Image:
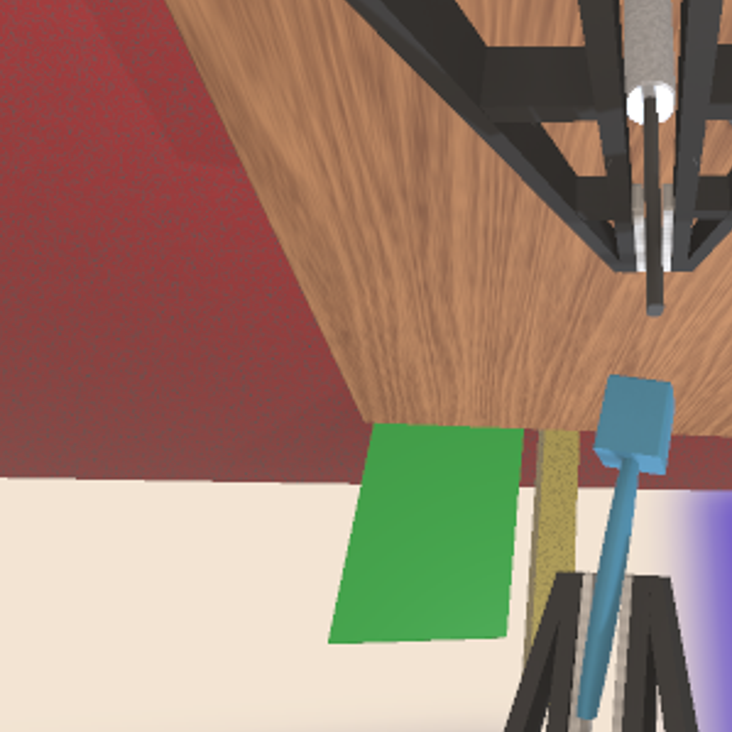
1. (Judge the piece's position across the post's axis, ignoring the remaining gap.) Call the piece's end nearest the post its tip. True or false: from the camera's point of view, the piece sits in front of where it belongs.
False
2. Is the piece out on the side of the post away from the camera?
Yes
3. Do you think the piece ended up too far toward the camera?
No
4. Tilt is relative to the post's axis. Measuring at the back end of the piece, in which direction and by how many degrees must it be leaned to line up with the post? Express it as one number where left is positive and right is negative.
-10°
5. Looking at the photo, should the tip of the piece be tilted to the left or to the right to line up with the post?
To the left.
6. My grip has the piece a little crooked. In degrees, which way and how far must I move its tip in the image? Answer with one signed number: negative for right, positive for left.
10°
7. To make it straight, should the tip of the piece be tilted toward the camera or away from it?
The tip should be tilted 3° toward the camera.
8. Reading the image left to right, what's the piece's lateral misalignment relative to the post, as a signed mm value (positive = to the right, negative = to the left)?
-2.3 mm
